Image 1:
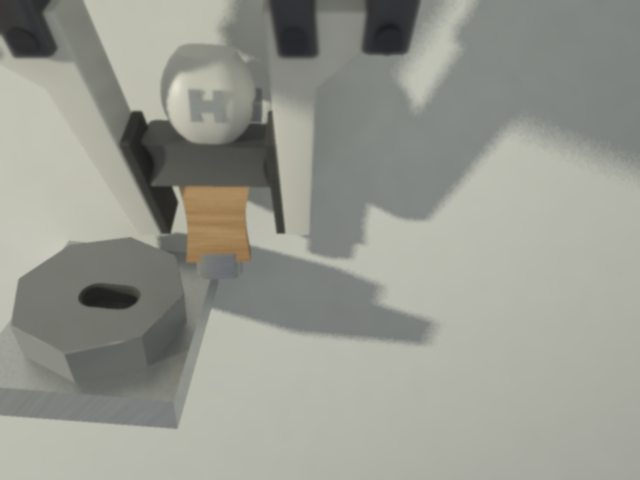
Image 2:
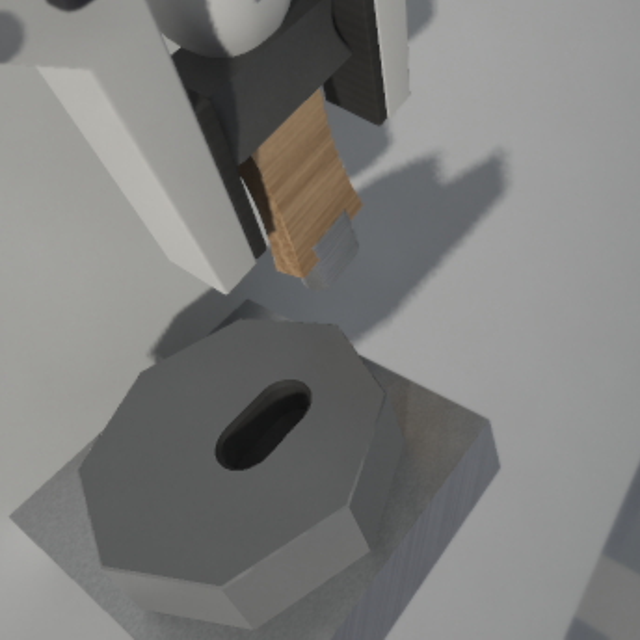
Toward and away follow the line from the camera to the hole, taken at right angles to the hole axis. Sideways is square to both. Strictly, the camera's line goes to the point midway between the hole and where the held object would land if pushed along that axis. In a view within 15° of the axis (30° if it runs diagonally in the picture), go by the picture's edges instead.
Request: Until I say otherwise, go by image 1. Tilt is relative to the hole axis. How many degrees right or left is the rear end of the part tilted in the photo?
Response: 2° left.
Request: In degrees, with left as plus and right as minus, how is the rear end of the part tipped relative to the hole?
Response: +2°
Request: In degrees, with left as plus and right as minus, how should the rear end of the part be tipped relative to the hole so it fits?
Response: -2°
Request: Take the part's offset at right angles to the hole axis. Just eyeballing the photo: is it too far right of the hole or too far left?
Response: It's too far right.
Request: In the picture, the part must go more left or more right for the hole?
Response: More left
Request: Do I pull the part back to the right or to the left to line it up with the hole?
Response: left
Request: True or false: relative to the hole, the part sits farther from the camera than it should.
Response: True
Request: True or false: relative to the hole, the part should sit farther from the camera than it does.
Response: False
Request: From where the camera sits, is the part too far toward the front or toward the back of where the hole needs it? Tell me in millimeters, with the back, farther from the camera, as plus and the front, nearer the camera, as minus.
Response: +0.9 mm
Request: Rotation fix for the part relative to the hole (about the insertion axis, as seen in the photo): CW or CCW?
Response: CW
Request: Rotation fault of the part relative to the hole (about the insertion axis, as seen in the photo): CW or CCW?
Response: CCW
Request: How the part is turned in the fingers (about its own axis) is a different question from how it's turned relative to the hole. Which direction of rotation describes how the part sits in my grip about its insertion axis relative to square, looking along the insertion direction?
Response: Counterclockwise
